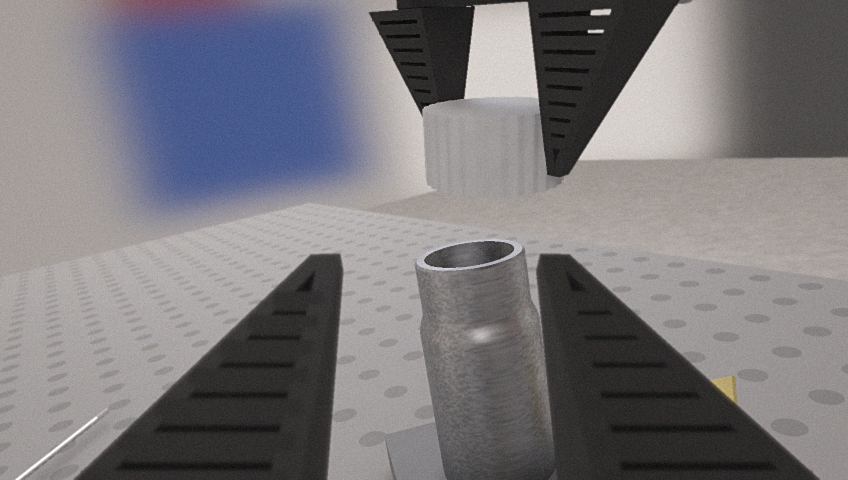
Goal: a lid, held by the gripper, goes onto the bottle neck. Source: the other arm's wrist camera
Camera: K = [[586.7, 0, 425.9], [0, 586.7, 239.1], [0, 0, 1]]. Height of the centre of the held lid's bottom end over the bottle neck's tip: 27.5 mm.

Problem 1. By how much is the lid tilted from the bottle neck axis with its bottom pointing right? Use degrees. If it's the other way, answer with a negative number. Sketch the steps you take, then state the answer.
Bottom at (493, 178)
20 mm back along its center line: (493, 117)
If it were straight, that would be at (485, 117)
The difference has a component of 7.3 px right
At about 3.14 px/mm, that's 7.3 / 3.14 = 2.3 mm
Its back end leans asin(2.3 / 20) = 7° that way, so its bottom points left
=> -7
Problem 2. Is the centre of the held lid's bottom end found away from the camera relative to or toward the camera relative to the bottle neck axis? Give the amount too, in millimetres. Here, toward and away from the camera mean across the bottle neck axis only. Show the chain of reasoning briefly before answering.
Bottom at (493, 178), bottle neck at (468, 253)
Gap along the axis ≈ 27.5 mm
Pushed straight on, it lands at (504, 257)
Its miss has a component of 8.6 px toward the camera
Scale that way ≈ 0.76 px/mm
Offset = 8.6 / 0.76 = 11.3 mm
=> Toward, 11.3 mm
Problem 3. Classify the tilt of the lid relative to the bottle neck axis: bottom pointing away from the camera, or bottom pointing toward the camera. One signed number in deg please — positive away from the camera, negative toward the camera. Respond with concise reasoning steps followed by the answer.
If it were straight, the lid would be seen about 82° from end-on
It's seen about 75° from end-on
Its back end leans 82 - 75 = 7° toward the camera, so its bottom points away from the camera
=> 7
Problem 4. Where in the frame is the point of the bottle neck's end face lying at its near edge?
(469, 268)
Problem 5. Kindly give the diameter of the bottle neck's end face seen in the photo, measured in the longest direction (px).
107 px
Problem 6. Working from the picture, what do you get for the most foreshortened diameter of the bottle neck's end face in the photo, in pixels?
28 px
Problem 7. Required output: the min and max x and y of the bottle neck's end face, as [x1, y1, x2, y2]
[416, 239, 522, 270]
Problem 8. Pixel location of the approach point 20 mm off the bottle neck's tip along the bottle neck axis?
(461, 199)
